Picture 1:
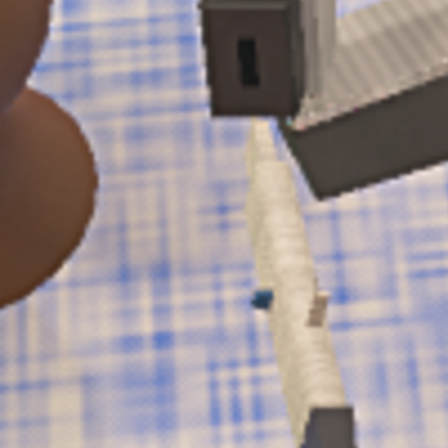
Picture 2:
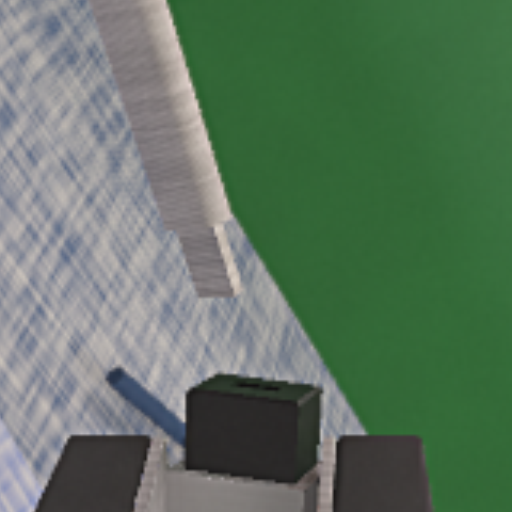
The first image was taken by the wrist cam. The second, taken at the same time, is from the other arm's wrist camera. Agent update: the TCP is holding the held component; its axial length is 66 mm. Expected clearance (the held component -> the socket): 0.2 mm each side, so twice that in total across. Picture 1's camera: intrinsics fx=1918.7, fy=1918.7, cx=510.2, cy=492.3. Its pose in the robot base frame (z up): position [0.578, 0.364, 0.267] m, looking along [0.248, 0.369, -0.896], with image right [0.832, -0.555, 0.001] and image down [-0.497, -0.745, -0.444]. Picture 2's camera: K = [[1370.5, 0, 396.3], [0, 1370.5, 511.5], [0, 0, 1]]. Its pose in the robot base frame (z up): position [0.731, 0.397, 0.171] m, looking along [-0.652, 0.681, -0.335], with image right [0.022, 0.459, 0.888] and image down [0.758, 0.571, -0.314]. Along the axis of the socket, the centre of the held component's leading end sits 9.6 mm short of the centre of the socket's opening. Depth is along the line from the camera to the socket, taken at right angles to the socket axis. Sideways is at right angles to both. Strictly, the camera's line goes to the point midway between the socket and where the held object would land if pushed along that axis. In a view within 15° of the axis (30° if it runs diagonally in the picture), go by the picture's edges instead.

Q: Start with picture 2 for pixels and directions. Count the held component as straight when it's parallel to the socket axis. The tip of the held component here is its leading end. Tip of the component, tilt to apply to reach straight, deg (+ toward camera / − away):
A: 10°

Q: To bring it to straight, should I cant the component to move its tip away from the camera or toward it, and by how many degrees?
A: Tip toward the camera, 10°

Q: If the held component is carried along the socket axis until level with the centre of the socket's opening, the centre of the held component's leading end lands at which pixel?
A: (217, 385)

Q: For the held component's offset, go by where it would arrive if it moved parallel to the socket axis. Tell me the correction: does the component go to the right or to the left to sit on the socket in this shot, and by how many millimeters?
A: To the right, 4 millimeters

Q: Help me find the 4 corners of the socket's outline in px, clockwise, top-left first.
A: (230, 385), (236, 381), (281, 387), (276, 391)

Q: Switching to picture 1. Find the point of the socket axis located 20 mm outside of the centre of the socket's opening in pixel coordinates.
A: (216, 149)

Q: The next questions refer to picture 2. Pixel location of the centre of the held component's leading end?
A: (220, 294)

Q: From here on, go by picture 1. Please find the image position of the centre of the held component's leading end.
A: (255, 138)

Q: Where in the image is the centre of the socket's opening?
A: (248, 63)

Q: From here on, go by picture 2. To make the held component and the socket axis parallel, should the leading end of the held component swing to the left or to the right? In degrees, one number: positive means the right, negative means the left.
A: -19

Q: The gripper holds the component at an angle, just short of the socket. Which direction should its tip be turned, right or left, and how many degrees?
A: Left, 19 degrees

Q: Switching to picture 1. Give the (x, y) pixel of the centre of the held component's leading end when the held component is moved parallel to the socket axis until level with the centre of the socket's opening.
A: (268, 97)

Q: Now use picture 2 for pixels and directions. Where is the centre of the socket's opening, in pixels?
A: (256, 386)

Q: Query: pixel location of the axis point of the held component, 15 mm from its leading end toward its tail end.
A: (176, 154)

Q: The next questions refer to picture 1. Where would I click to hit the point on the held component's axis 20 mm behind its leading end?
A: (287, 278)

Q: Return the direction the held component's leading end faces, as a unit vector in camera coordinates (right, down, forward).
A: [-0.23, -0.75, 0.62]

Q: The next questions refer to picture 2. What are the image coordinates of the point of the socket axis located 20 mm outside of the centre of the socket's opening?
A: (265, 195)

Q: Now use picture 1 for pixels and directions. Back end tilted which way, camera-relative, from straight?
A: Away from the camera.

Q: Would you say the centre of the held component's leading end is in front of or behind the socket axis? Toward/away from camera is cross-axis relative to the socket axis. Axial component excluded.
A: behind

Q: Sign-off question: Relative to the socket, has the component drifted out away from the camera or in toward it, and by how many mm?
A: Out away from the camera, 3 mm

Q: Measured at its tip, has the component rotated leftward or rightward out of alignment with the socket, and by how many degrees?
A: Leftward, 20°

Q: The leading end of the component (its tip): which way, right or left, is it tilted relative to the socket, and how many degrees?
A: Left, 20°
